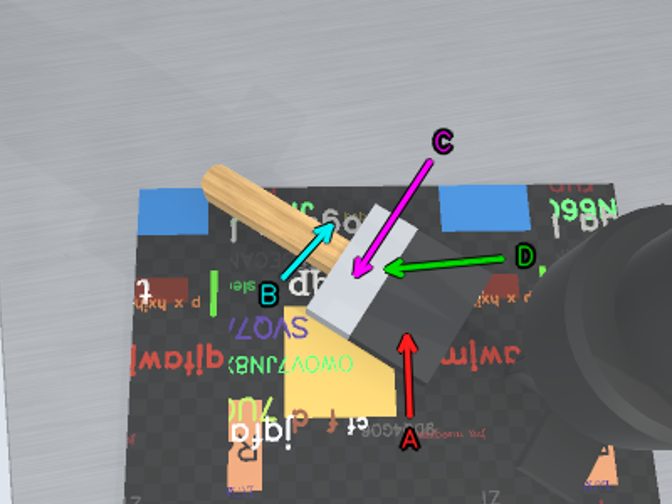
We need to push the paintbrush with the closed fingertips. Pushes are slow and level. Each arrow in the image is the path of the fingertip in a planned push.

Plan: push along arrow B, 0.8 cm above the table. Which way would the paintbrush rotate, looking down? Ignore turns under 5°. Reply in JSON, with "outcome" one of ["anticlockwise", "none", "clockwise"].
{"outcome": "clockwise"}
